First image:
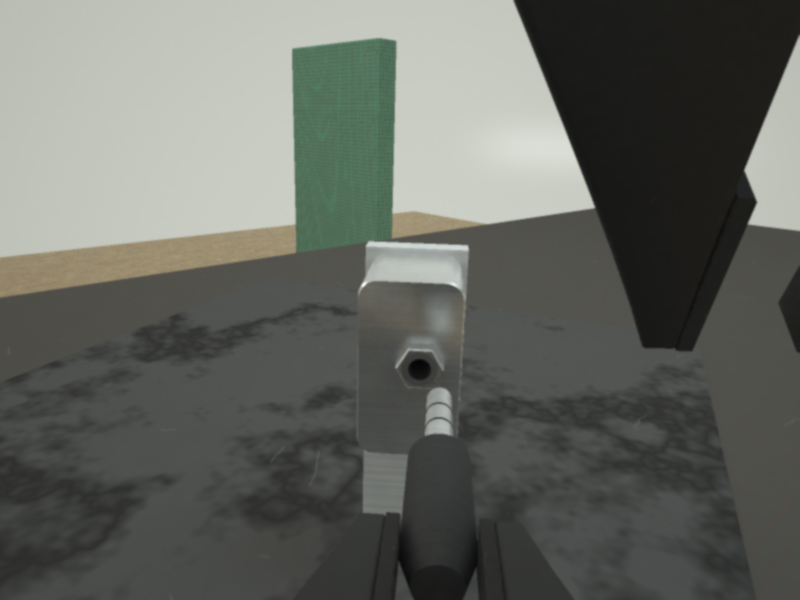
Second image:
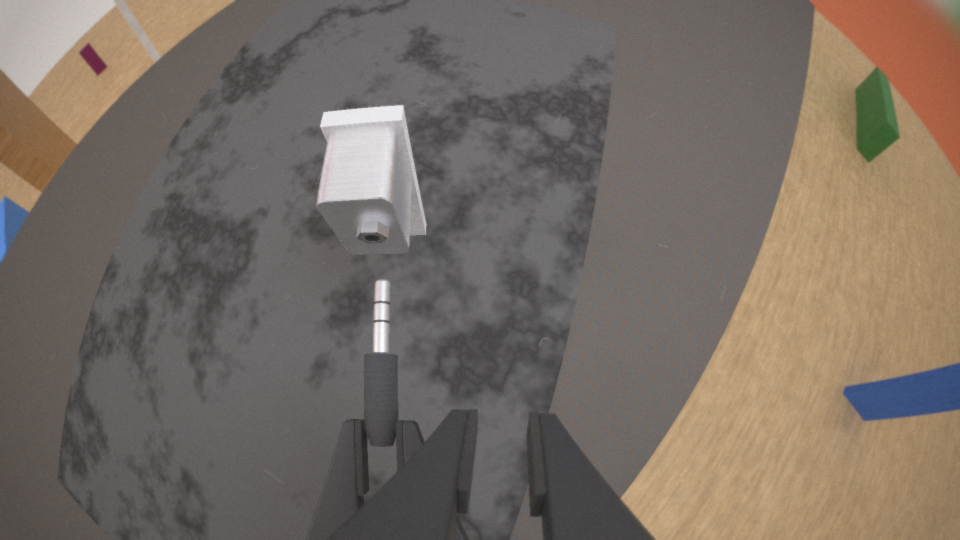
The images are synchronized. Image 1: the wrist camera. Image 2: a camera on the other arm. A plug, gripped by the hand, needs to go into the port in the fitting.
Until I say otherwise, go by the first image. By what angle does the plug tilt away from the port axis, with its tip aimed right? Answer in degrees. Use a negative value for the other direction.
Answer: 0
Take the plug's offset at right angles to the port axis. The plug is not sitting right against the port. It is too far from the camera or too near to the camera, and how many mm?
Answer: Too near to the camera, by 1.1 mm.
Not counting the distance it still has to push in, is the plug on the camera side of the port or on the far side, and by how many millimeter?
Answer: On the camera side, 1.1 mm.
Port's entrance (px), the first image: (419, 369)
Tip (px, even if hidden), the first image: (439, 397)
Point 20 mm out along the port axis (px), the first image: (416, 400)
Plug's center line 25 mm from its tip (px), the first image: (438, 448)
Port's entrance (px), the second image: (372, 238)
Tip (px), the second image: (382, 281)
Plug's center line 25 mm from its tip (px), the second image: (381, 342)
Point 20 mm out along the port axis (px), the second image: (369, 283)
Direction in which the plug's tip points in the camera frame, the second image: [-0.04, -0.95, 0.32]
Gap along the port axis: 19.6 mm
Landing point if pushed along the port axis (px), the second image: (384, 236)
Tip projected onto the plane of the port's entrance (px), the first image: (439, 367)
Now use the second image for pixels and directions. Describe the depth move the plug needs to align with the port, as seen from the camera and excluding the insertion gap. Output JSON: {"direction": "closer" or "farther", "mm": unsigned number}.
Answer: {"direction": "farther", "mm": 2.4}
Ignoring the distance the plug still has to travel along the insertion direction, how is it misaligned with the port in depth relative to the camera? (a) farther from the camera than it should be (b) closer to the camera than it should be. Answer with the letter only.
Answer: b
